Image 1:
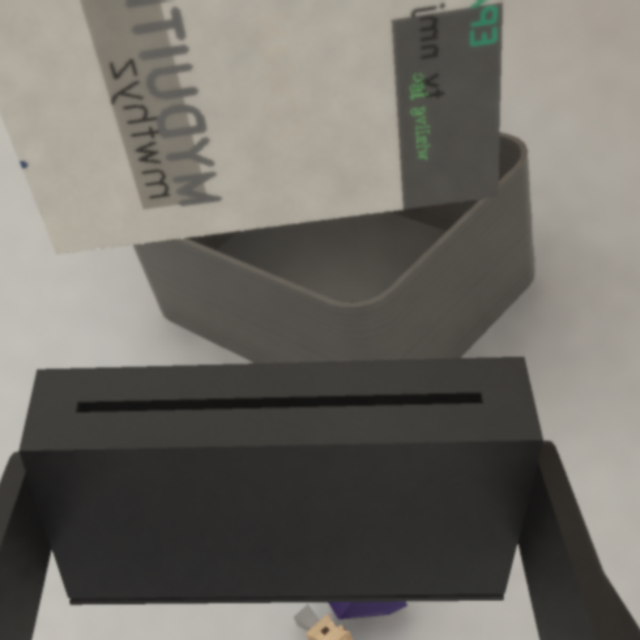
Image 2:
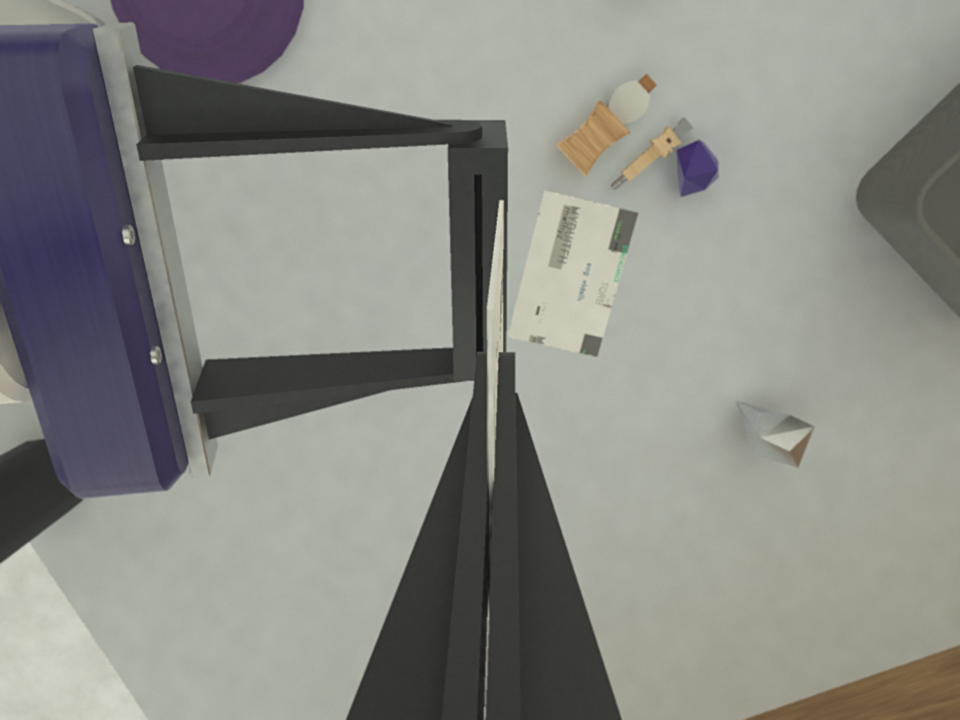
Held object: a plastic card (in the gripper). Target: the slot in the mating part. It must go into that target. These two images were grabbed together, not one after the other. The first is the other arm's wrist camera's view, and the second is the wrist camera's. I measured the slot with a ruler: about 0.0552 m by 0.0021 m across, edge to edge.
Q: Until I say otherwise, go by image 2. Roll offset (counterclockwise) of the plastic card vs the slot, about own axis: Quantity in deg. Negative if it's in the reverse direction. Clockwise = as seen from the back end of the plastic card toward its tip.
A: 0
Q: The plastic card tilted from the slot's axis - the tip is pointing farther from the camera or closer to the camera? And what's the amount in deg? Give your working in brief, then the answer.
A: Tip at [501, 308]
50 mm back along its center line: [496, 387]
If it were straight, that would be at [504, 414]
The difference has a component of 25.8 px closer to the camera
At about 4.49 px/mm, that's 25.8 / 4.49 = 5.7 mm
Its back end leans asin(5.7 / 50) = 7° that way, so its tip points farther from the camera
Answer: Farther, 7°
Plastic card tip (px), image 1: [270, 225]
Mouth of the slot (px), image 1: [276, 402]
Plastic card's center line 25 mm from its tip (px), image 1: [233, 29]
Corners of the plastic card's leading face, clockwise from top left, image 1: [68, 249], [484, 194], [485, 199], [67, 254]
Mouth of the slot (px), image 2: [479, 273]
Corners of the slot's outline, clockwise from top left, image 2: [474, 175], [482, 175], [483, 359], [476, 359]
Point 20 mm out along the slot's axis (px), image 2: [478, 301]
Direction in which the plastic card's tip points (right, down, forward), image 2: [0.04, -0.36, 0.93]
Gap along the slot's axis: 24.7 mm
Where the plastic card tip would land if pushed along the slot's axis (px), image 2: [499, 272]
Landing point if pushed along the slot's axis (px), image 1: [276, 372]
